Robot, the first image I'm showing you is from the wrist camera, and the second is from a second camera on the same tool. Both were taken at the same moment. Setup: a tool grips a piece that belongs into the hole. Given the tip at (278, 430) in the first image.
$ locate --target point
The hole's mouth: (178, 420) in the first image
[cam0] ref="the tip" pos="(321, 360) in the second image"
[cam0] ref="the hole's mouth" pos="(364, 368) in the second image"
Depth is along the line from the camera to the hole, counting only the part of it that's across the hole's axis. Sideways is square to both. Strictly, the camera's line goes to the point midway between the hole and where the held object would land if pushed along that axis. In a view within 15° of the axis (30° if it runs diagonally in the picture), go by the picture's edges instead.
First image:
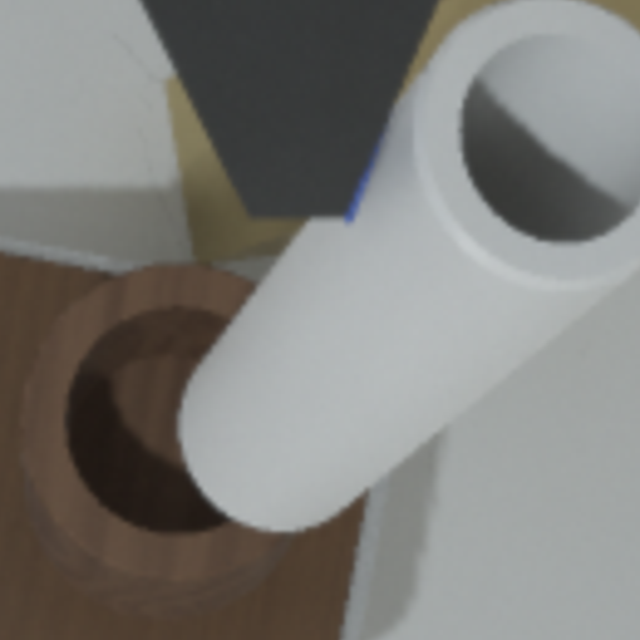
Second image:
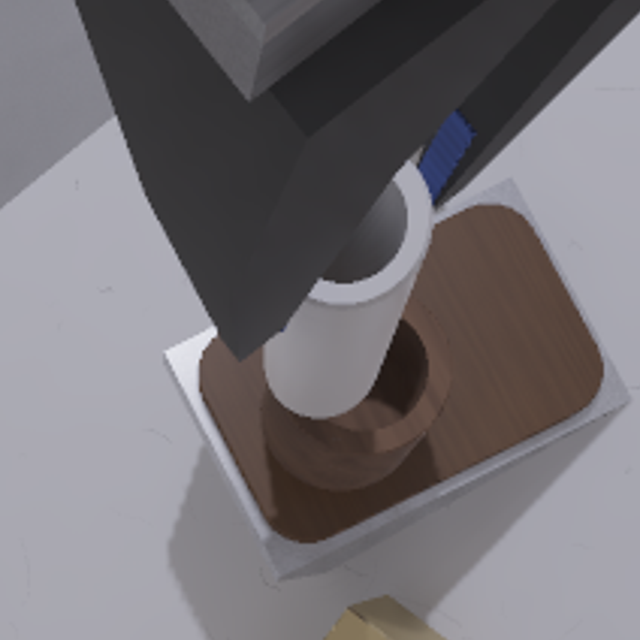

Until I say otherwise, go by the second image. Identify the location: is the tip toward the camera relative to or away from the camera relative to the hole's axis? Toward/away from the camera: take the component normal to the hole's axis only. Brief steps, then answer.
The second image: tip at (321, 360), hole at (364, 368)
The first image: tip at (278, 430), hole at (178, 420)
Let g be the gap along the axis, d the offset away from the second image's camera, and s the offset to the right in the second image
s ≈ -8.6 mm
In the second image it looks -2.4 mm out along the axis: 0.39 g + 0.92 d + 0.04 s = -2.4
In the first image it looks 1.3 mm out along the axis: 0.26 g - 0.6 d + 0.75 s = 1.3
Solving: g = 12.5 mm, d = -7.5 mm
So: Toward

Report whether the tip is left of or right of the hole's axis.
Left

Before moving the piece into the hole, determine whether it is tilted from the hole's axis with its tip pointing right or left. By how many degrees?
3° right

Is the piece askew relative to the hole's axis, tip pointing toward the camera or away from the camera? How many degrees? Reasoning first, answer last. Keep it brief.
Tip at (321, 360)
50 mm back along its center line: (336, 283)
If it were straight, that would be at (375, 240)
The difference has a component of 52.6 px toward the camera
At about 6.24 px/mm, that's 52.6 / 6.24 = 8.4 mm
Its tail end leans asin(8.4 / 50) = 10° that way, so its tip points away from the camera
So: 10° away
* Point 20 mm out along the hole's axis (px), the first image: (188, 371)
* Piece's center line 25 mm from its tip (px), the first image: (347, 358)
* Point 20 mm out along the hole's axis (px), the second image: (385, 330)
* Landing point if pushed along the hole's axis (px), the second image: (312, 382)
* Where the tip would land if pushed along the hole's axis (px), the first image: (267, 457)
